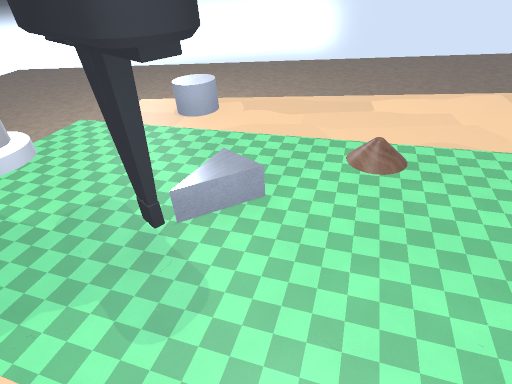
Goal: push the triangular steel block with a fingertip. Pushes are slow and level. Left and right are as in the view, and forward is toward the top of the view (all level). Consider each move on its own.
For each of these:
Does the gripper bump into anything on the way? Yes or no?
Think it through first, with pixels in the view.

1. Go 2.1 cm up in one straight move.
Path of the gripper's tip: [154, 220] to [146, 196]
Height above the table: 1.3 cm to 3.4 cm
Nothing is in the way.
Answer: No

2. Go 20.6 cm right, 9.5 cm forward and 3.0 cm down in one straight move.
Path of the gripper's tip: [154, 220] to [390, 174]
Height above the table: 1.3 cm to -1.6 cm
After 1.3 cm, a finger hits the triangular steel block at [174, 211].
Answer: Yes

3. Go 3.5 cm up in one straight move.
Path of the gripper's tip: [154, 220] to [141, 179]
Height above the table: 1.3 cm to 4.8 cm
Nothing is in the way.
Answer: No

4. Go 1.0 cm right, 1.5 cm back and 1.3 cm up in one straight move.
Path of the gripper's tip: [154, 220] to [158, 219]
Height above the table: 1.3 cm to 2.6 cm
Nothing is in the way.
Answer: No
